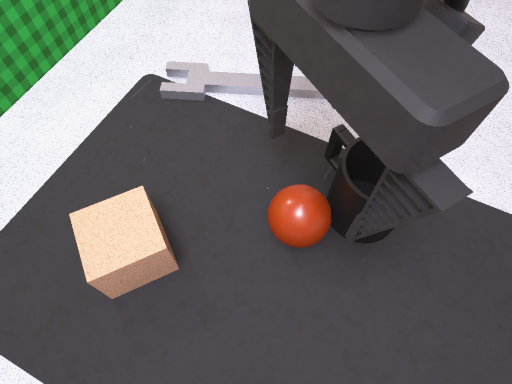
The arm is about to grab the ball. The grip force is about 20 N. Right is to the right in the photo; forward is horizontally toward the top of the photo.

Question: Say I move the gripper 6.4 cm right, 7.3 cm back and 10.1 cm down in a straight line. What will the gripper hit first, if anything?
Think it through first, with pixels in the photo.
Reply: Path of the gripper's tip: [312, 180] to [369, 301]
Height above the table: 8.6 cm to -1.5 cm
After 5.1 cm, a finger hits the ball at [297, 186].
Answer: The ball
